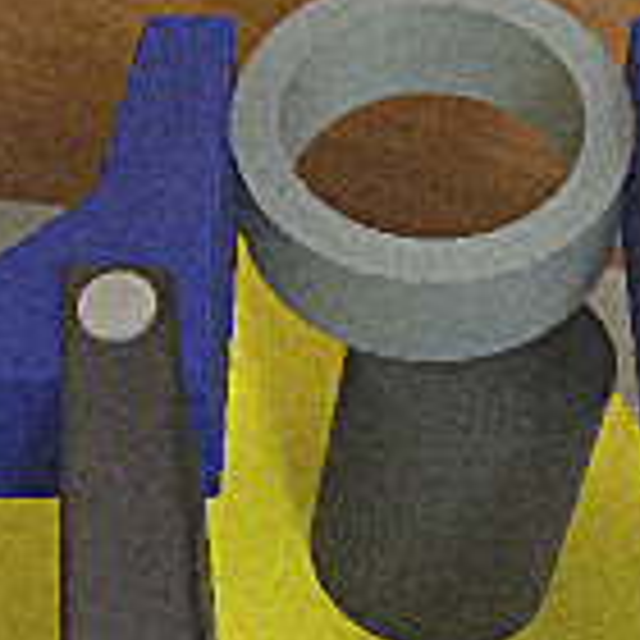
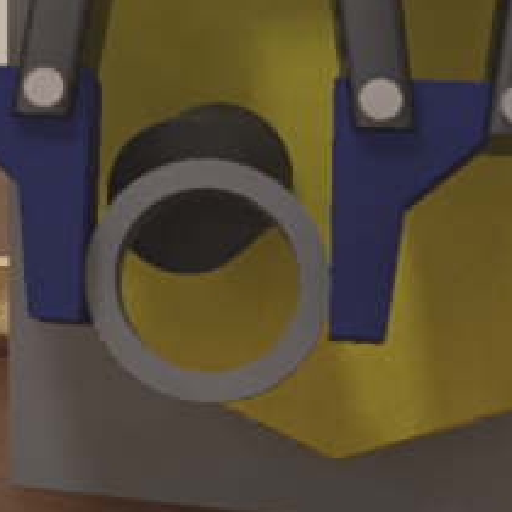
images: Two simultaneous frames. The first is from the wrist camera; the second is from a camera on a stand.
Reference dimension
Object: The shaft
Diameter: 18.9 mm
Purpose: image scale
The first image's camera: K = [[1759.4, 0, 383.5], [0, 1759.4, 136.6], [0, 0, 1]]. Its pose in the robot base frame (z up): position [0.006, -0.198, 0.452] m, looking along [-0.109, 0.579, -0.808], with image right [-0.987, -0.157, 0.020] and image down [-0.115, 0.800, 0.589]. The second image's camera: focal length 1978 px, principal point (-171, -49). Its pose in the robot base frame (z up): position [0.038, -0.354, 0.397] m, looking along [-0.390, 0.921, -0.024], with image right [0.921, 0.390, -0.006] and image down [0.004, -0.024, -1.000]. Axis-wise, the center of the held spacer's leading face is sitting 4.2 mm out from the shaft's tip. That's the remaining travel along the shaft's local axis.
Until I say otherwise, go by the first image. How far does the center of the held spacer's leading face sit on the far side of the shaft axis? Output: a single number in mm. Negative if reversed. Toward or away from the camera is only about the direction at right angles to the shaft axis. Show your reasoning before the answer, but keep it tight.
The first image: leading end at (429, 201), shaft at (485, 340)
The second image: leading end at (210, 284), shaft at (182, 197)
Let g be the gap along the axis, d the offset away from the first image's camera, and s the offset to the right in the first image
s ≈ -6.1 mm
In the first image it looks 8.6 mm out along the axis: 0.75 g + 0.66 d + 0.02 s = 8.6
In the second image it looks 10.4 mm across the axis (down is positive): 0.7 d - 0.71 s = 10.4
Solving: g = 4.0 mm, d = 8.7 mm
So: 8.7
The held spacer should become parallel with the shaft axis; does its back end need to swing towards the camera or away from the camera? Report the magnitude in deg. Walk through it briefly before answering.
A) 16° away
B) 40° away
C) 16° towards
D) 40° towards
If it were straight, the held spacer would be seen about 53° from end-on
It's seen about 37° from end-on
Its back end leans 53 - 37 = 16° towards the camera, so its leading end points away from the camera
So: A
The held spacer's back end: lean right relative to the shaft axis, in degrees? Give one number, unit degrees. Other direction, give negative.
-6
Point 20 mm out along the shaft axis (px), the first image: (545, 108)
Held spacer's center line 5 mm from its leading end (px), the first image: (430, 159)
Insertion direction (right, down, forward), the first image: [-0.16, 0.80, 0.58]
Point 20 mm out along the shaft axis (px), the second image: (142, 222)
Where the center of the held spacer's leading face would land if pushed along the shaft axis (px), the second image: (217, 278)
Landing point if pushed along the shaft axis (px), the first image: (419, 245)
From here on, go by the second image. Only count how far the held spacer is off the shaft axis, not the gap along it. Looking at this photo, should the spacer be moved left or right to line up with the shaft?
It should be moved left.
